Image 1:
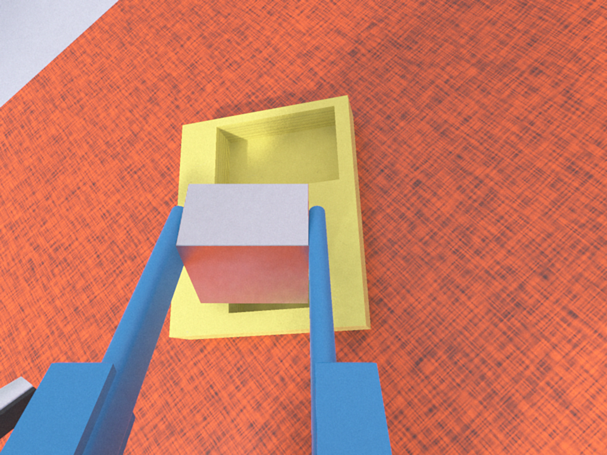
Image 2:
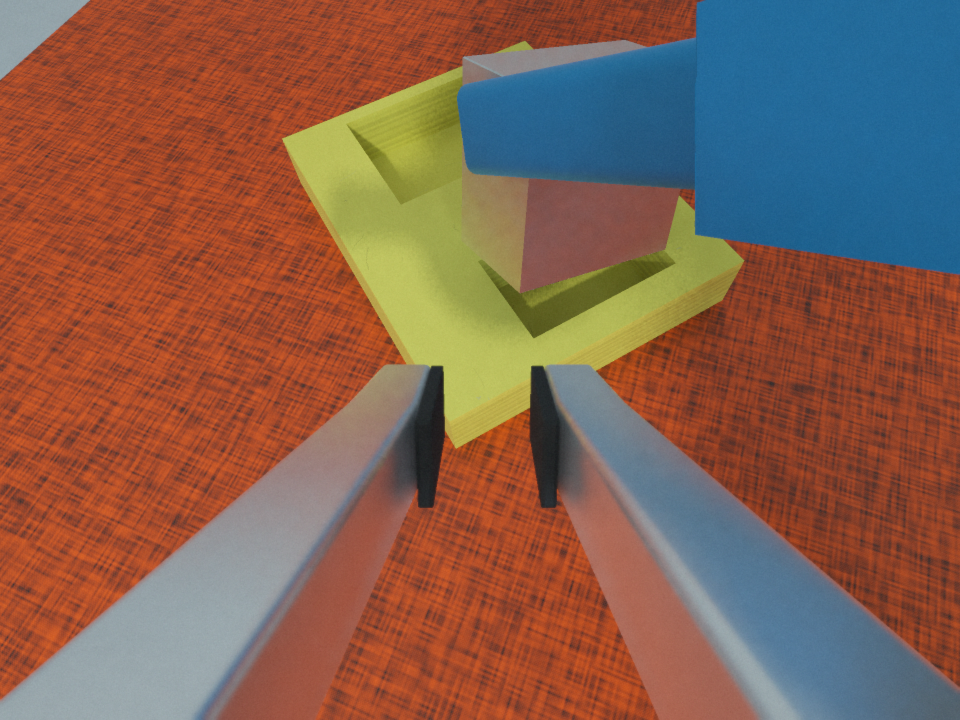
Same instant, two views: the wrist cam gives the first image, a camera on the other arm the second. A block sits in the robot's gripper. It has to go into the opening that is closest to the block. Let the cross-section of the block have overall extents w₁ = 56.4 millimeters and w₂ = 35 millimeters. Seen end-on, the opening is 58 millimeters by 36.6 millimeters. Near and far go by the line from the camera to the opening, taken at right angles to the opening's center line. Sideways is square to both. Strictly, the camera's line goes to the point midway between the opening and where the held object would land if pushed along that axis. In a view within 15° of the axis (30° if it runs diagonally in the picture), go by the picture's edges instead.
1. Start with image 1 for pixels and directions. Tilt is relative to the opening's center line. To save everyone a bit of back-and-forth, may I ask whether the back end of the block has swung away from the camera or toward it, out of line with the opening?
Toward
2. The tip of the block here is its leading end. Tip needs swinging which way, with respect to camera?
Toward the camera.
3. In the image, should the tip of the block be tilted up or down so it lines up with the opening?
up
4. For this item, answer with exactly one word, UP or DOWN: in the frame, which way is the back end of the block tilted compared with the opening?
UP
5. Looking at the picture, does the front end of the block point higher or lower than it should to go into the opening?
lower
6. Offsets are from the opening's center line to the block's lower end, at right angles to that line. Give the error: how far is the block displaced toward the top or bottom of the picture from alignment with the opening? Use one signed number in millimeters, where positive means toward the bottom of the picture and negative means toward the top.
+3.9 mm
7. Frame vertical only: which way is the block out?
Toward the bottom
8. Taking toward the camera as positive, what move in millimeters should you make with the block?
5.5 mm
